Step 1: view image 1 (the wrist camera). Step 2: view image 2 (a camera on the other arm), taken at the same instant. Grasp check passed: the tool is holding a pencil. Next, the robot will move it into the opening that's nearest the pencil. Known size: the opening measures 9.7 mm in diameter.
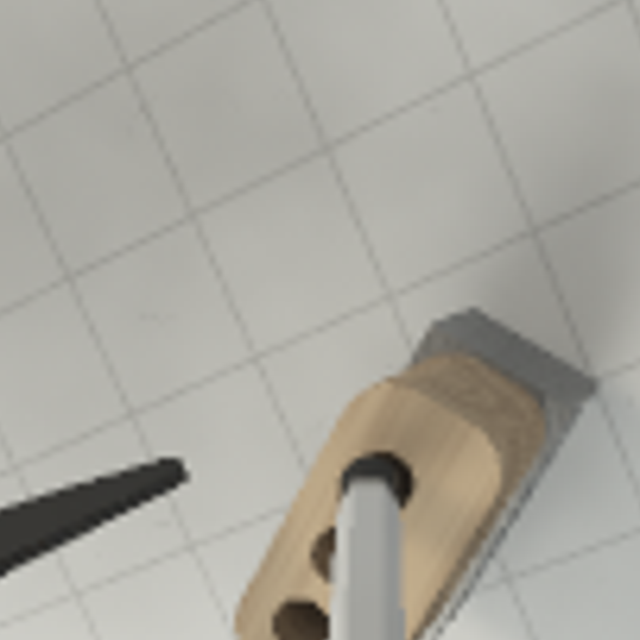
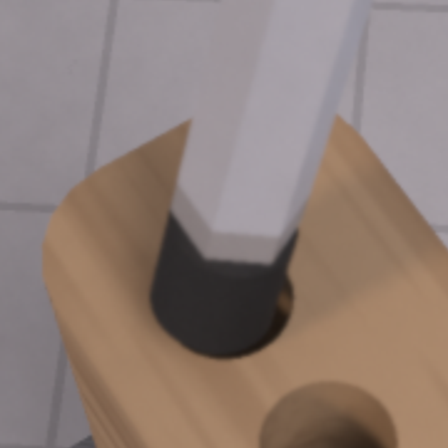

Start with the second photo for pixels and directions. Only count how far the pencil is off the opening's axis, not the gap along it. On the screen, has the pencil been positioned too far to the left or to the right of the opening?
It has been positioned too far to the left.
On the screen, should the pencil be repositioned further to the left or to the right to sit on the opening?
It should be repositioned further to the right.
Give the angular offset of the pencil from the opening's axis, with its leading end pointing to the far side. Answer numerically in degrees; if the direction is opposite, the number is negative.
-7
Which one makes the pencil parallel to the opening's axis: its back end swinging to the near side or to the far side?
Near side
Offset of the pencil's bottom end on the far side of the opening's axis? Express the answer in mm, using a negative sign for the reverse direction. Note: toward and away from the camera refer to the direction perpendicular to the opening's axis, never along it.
-1.2
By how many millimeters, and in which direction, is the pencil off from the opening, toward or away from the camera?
1.2 mm toward the camera
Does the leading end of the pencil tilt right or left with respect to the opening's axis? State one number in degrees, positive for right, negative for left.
-15
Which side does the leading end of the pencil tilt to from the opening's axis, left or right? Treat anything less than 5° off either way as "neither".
Left
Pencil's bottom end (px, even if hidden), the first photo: (369, 481)
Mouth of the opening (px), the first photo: (383, 483)
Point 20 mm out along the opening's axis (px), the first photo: (347, 509)
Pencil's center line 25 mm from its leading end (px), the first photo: (368, 540)
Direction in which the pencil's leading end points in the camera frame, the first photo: [0.02, -0.43, 0.90]
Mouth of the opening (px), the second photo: (227, 299)
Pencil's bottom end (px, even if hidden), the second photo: (209, 310)
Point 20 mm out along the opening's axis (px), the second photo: (204, 154)
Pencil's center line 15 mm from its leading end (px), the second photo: (246, 178)
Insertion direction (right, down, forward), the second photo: [0.03, 0.43, 0.90]
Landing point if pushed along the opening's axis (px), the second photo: (210, 317)
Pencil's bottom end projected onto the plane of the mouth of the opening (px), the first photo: (371, 480)
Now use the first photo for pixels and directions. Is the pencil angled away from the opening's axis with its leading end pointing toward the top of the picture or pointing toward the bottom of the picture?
Up
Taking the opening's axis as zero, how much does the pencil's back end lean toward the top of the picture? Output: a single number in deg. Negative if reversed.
-8
